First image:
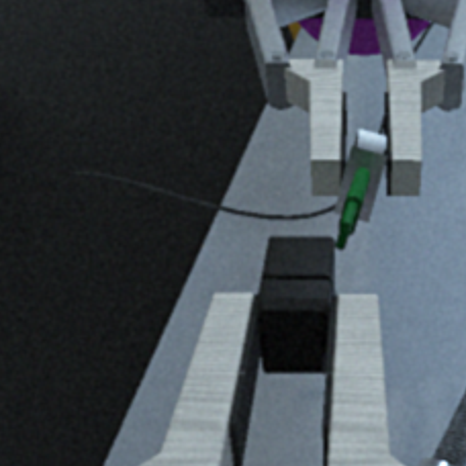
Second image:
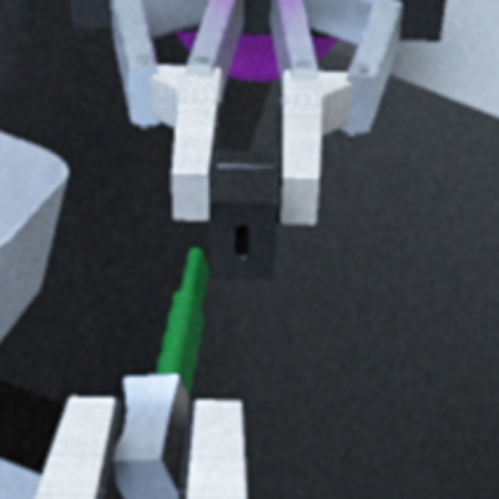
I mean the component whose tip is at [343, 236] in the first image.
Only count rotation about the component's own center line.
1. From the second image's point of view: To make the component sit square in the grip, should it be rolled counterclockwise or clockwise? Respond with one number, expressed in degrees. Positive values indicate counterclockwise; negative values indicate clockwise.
-14
